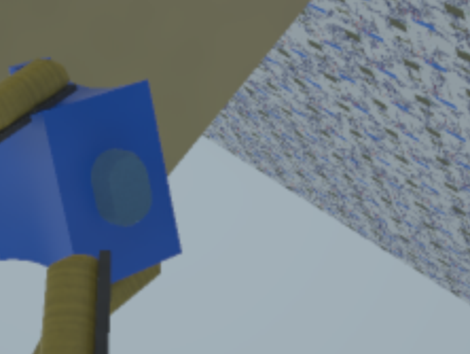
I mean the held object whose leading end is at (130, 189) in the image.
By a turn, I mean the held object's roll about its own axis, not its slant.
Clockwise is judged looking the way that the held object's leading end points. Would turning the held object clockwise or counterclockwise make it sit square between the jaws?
clockwise

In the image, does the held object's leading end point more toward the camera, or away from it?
toward

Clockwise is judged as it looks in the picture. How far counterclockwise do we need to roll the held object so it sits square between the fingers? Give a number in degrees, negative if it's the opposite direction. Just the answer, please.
16

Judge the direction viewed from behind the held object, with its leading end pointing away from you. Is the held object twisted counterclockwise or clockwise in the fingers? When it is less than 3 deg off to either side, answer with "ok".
counterclockwise

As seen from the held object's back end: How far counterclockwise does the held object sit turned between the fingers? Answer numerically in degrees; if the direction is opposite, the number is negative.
16
